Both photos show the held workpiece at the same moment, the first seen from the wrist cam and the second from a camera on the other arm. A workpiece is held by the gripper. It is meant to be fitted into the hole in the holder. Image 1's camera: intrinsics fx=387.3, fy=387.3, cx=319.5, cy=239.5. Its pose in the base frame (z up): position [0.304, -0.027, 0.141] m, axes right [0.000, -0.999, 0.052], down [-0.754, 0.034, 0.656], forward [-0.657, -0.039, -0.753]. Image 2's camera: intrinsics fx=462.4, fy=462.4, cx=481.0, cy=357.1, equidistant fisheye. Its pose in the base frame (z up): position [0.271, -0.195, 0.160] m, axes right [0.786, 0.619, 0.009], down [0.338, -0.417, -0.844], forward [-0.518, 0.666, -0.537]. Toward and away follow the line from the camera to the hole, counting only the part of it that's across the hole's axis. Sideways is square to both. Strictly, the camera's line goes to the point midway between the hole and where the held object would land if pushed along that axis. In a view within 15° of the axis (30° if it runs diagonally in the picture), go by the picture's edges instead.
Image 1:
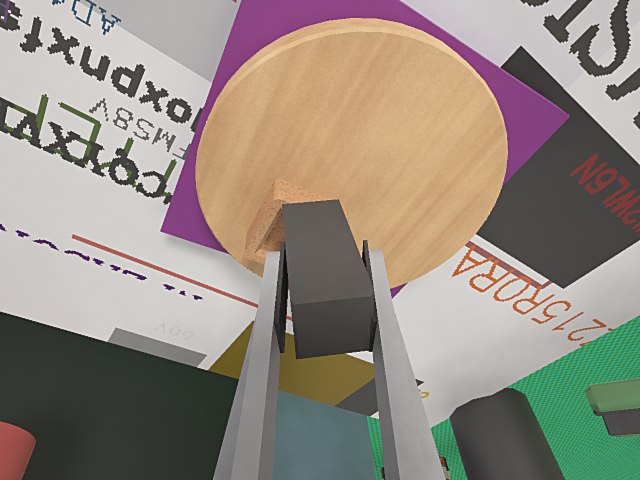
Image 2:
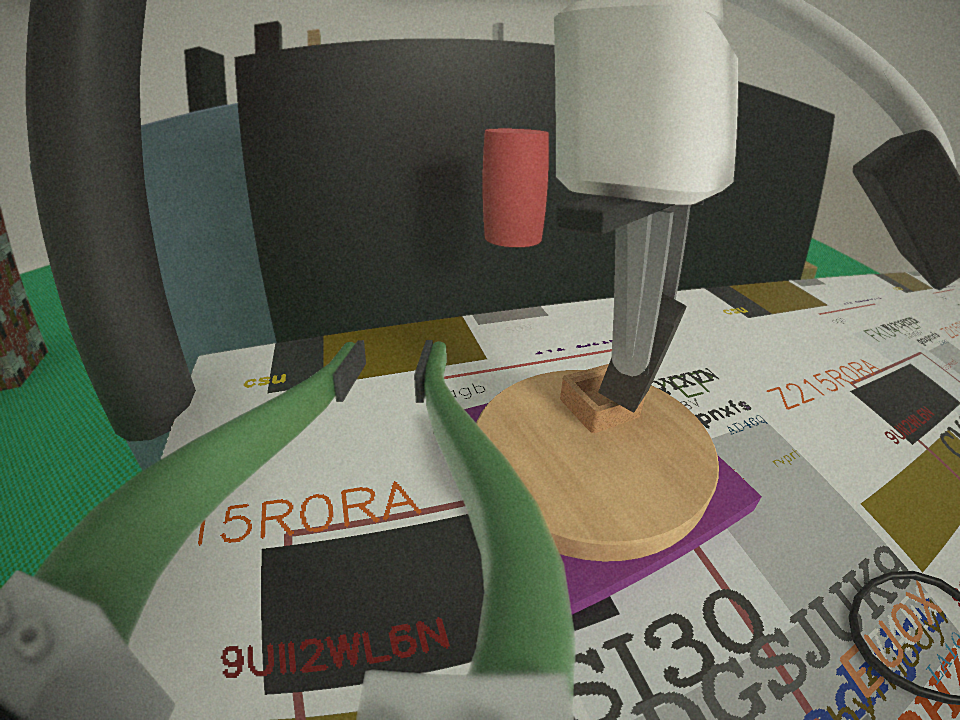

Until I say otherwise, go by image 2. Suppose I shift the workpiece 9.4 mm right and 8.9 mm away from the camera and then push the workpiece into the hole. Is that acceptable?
No. That move goes the wrong way. Swing the workpiece's rear end 8° left and 7° away from the camera, pivoting on its tip. Turn it 30° clockwise, as seen from its rear end. Move the workpiece 9.4 mm left and 8.9 mm away from the camera. Then slide it straight in.
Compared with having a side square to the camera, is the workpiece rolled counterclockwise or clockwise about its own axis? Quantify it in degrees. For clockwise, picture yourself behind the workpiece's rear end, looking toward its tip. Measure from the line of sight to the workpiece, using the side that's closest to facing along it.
clockwise, 8°
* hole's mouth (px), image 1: (296, 242)
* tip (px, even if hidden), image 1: (311, 225)
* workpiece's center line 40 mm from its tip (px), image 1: (328, 303)
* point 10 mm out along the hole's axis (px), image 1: (296, 262)
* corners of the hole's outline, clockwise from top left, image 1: (282, 213), (333, 233), (308, 268), (260, 252)
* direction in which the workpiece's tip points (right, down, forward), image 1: [-0.12, -0.51, 0.85]
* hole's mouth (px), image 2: (604, 385)
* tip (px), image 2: (623, 392)
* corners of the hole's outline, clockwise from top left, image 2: (575, 379), (608, 370), (633, 392), (599, 403)
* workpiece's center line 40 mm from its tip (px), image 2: (653, 321)
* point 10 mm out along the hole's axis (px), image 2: (607, 368)
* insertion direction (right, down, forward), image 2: [-0.01, 0.84, 0.54]
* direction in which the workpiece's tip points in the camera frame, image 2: [-0.10, 0.74, 0.66]
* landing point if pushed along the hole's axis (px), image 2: (621, 400)
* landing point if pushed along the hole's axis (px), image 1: (311, 216)
